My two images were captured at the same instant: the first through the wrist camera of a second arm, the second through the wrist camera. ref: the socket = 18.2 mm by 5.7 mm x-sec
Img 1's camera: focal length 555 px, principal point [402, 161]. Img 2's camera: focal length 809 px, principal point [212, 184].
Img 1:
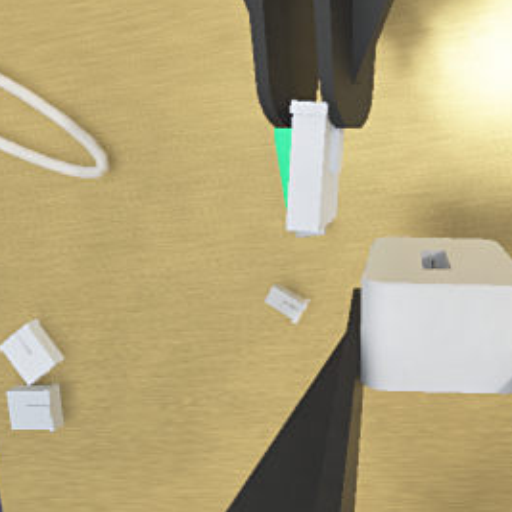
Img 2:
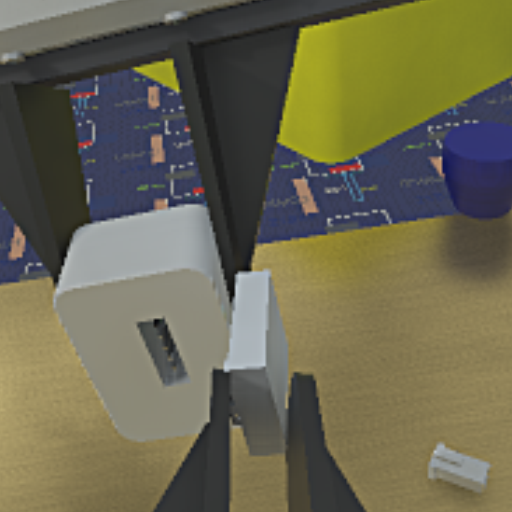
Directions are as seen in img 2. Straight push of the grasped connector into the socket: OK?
No. Swing the grasped connector's back end 3° right, pivoting on its leading end. Twist it 3° counterclockwise, as seen from its back end. Shift the grasped connector 0.0175 m left and 0.0220 m to the far side. Then slide it straight in.
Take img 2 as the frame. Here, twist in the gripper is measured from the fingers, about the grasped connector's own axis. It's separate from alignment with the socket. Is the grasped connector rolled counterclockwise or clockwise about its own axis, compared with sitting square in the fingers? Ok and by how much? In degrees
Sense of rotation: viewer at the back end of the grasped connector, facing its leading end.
counterclockwise, 15°
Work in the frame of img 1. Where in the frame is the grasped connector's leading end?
[313, 224]
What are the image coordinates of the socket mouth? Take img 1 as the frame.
[434, 259]
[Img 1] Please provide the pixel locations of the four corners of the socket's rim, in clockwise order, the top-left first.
[420, 249], [445, 250], [451, 269], [422, 268]
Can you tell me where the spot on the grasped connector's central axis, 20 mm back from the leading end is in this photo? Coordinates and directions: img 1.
[320, 116]
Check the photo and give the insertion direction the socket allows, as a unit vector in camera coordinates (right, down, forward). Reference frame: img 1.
[-0.02, 1.00, 0.05]
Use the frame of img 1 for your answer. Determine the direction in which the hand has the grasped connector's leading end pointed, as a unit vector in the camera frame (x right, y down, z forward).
[-0.07, 1.00, 0.05]
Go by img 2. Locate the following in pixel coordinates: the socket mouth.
[164, 353]
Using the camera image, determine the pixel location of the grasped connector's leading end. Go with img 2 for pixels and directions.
[263, 310]
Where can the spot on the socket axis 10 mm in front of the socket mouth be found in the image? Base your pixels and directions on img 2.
[159, 393]
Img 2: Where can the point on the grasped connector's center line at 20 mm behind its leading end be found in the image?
[258, 403]
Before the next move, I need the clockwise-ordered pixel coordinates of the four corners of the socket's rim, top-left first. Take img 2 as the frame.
[135, 322], [164, 317], [191, 382], [164, 387]
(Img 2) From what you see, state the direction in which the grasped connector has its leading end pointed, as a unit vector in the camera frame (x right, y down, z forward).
[0.09, -0.57, 0.82]
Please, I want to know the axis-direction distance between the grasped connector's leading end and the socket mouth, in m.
0.0094 m
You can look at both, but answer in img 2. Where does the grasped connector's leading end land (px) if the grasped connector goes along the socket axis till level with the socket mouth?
[263, 274]
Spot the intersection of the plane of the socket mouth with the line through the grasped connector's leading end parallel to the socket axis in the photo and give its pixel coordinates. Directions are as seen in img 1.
[312, 274]
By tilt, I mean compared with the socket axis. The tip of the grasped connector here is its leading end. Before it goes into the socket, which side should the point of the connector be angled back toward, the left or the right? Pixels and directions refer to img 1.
It should be angled back toward the right.
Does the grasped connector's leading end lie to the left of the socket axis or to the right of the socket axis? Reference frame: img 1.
left
